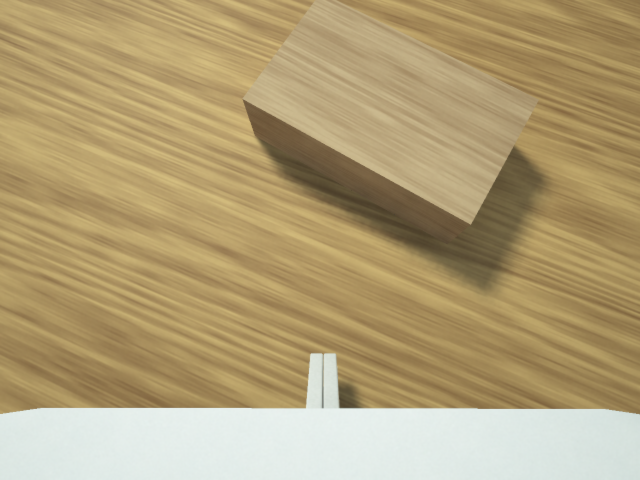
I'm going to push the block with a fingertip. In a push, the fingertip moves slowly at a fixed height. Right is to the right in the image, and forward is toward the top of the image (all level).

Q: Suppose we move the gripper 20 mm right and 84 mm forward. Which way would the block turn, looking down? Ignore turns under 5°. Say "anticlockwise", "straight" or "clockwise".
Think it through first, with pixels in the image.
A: The push goes from [323, 380] to [376, 145].
In the image, it goes mostly up.
The center of mass is at [384, 119]. Projected to the push's height, it's at [382, 125].
The push's line passes through the center of mass.
Pushing up, through the center of mass, slides it with almost no turn.
Answer: straight
